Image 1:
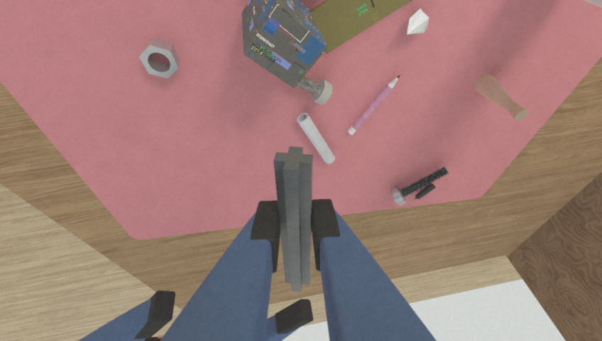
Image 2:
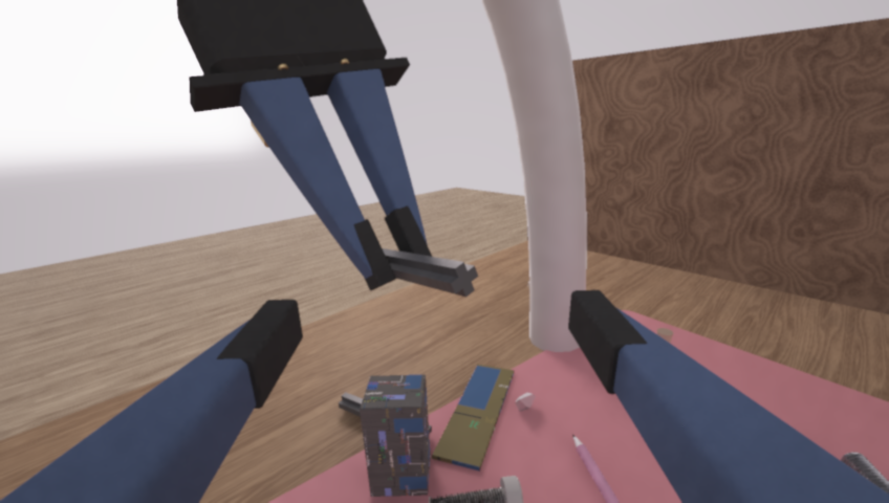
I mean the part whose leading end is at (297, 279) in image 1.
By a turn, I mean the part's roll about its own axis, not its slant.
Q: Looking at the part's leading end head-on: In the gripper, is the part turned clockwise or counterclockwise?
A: counterclockwise
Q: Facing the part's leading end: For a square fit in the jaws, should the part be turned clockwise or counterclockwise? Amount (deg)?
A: 9° clockwise
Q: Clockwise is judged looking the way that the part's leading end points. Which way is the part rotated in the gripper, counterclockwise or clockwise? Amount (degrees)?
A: 9° clockwise
